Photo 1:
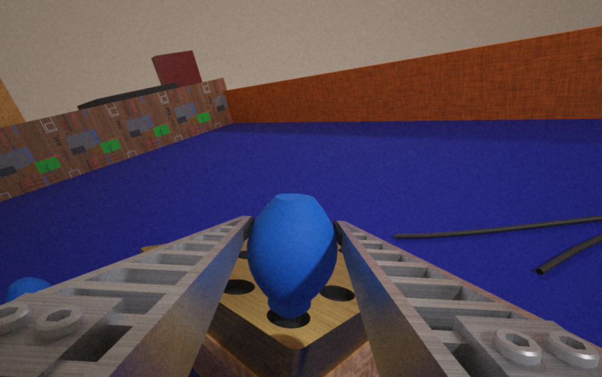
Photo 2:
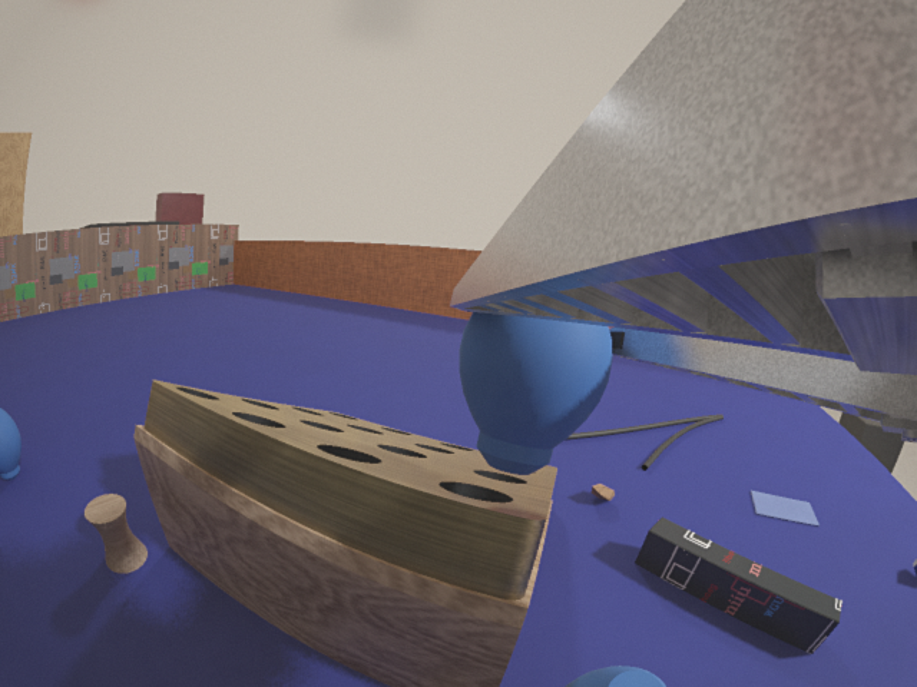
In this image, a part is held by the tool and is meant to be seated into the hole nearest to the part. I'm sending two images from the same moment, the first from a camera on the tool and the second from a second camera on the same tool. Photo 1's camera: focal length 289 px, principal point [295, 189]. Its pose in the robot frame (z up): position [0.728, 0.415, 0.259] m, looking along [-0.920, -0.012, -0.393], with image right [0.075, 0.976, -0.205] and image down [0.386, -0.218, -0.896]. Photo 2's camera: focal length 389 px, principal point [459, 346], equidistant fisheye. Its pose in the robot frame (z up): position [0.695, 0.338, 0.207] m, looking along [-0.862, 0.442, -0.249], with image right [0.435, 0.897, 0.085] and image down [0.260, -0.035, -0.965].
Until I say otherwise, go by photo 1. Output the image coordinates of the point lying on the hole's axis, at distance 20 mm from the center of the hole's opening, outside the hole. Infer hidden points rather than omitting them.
[291, 281]
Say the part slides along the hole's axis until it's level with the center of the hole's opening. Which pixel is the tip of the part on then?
[287, 332]
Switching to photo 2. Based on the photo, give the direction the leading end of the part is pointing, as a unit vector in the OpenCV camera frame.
[-0.23, 0.97, -0.07]
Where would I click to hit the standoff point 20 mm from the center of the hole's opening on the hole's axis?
[489, 432]
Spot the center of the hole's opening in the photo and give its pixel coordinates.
[476, 491]
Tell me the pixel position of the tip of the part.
[509, 468]
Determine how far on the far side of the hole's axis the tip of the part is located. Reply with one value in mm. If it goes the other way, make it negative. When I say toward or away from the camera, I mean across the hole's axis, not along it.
-13.3
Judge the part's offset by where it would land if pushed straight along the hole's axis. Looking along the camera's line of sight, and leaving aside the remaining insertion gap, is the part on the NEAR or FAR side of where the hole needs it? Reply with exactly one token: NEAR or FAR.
NEAR
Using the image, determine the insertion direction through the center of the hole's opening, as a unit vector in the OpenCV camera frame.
[-0.22, 0.96, -0.17]
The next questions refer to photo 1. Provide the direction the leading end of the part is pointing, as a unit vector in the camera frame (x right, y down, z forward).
[-0.05, 0.98, 0.18]
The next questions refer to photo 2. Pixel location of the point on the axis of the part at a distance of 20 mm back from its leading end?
[526, 400]
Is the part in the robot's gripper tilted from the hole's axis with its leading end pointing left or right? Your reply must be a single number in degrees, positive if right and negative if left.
-1
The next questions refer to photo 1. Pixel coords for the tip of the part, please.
[289, 310]
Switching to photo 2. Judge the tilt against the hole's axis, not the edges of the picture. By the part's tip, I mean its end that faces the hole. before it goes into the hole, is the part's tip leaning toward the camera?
no
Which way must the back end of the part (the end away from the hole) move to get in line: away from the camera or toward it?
Away from the camera
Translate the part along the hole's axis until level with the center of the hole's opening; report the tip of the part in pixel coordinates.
[500, 505]
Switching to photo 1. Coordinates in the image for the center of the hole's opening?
[288, 316]
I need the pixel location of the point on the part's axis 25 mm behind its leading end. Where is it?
[291, 263]
